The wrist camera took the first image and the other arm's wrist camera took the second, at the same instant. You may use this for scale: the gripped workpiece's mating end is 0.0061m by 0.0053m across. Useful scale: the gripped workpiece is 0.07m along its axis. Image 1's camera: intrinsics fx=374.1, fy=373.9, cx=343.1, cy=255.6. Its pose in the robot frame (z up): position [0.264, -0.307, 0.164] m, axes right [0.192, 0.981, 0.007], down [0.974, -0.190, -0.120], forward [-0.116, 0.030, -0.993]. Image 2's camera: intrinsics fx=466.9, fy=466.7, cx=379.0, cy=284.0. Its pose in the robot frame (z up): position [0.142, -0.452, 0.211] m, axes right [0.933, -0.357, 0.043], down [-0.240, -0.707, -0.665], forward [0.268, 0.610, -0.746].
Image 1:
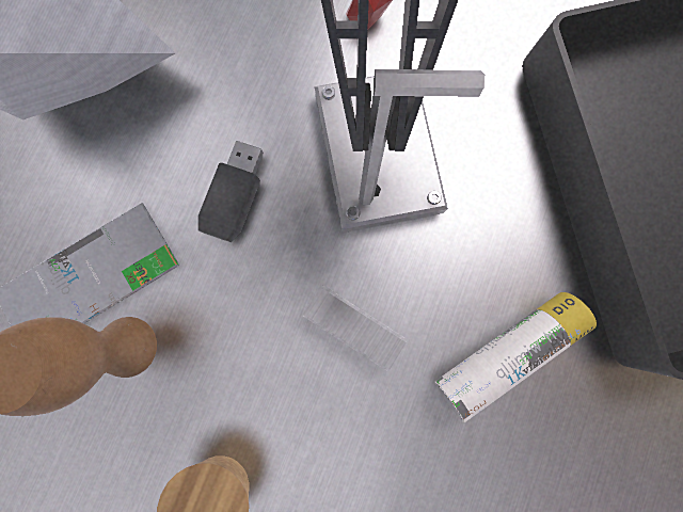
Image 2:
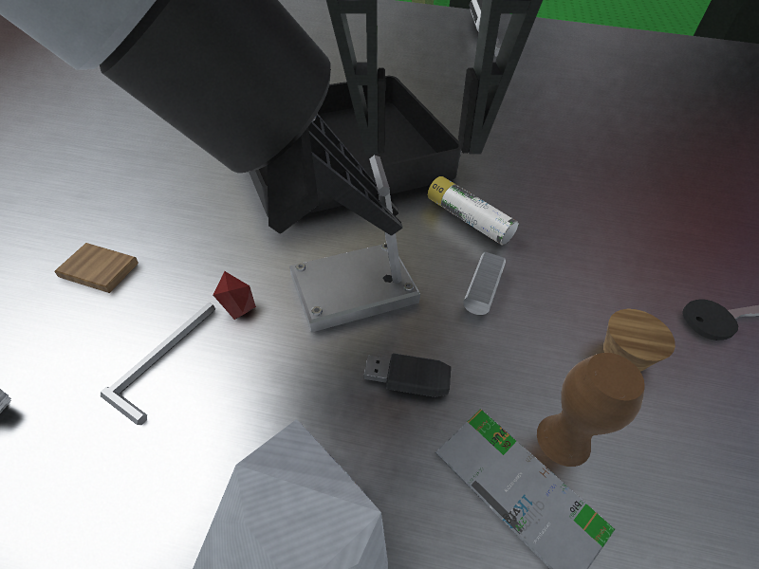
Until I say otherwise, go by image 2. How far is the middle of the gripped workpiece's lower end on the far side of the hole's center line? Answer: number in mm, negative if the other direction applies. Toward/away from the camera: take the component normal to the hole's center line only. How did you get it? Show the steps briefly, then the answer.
Image 2: tip at (397, 280), hole at (388, 278)
Image 1: tip at (365, 199), hole at (373, 190)
Let g be the gap along the axis, d the offset away from image 2's camera, and s the offset to the right in image 2
s ≈ 5.2 mm
In image 2 it looks -0.4 mm out along the axis: 0.68 g + 0.74 d - 0.01 s = -0.4
In image 1 it looks -1.9 mm across the axis (right is positive): 1.0 d + 0.02 s = -1.9
Solving: g = 1.7 mm, d = -2.0 mm
Answer: -2.0
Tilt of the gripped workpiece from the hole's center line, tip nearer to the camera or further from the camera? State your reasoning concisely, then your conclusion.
If it were straight, the gripped workpiece would be seen about 43° from end-on
It's seen about 42° from end-on
Its back end leans 43 - 42 = 1° nearer to the camera, so its tip points further from the camera
Answer: further
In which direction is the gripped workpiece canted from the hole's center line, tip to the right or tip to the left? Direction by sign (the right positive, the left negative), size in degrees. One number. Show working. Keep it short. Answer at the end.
Tip at (397, 280)
50 mm back along its center line: (387, 214)
If it were straight, that would be at (404, 212)
The difference has a component of 16.9 px to the left
At about 2.0 px/mm, that's 16.9 / 2.0 = 8.4 mm
Its back end leans asin(8.4 / 50) = 10° that way, so its tip points to the right
Answer: 10
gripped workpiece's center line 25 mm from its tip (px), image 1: (371, 168)
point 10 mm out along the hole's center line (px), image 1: (375, 182)
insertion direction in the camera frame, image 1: [-0.01, 0.12, 0.99]
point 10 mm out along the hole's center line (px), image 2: (389, 266)
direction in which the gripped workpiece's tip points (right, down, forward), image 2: [0.13, 0.65, 0.75]
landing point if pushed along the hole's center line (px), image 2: (396, 281)
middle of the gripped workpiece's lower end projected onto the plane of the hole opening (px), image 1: (365, 200)
